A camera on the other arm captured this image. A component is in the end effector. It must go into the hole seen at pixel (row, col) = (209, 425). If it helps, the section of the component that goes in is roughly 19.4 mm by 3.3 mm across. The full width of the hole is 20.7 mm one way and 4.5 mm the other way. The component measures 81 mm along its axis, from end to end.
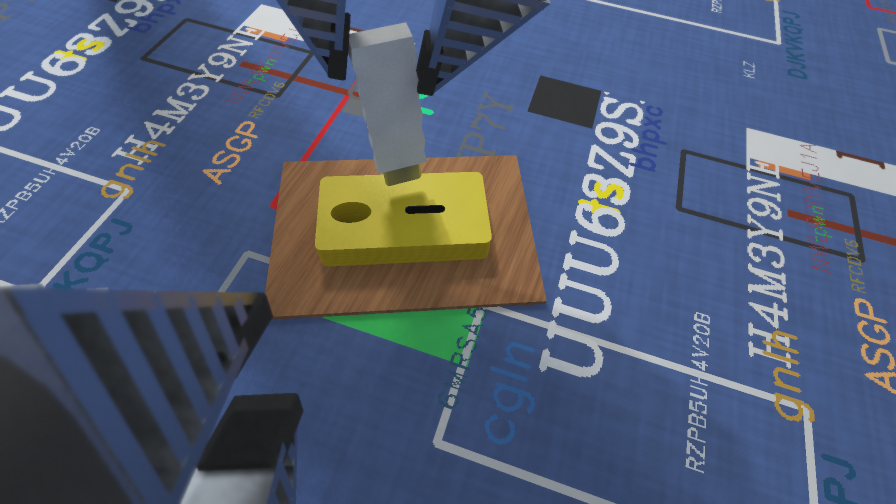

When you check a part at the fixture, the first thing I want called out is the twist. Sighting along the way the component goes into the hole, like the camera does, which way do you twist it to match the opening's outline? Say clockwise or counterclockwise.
clockwise
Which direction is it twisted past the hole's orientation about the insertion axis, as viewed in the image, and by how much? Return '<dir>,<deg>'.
counterclockwise,13
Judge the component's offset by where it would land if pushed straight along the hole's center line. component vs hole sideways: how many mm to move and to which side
10.6 mm, right
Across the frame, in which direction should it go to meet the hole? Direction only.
right
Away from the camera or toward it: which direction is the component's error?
Away from the camera.
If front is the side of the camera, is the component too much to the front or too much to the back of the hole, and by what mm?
Too much to the back, 14.0 mm.
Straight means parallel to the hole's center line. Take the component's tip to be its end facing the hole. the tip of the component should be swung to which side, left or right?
left
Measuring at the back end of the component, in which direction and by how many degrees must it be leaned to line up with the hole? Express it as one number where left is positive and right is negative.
-4°
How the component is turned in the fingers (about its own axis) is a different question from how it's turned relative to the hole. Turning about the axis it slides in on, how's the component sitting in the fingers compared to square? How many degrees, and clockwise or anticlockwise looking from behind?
13 degrees anticlockwise
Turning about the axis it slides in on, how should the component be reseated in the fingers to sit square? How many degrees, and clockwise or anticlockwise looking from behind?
13 degrees clockwise
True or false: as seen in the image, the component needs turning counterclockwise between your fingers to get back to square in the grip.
False
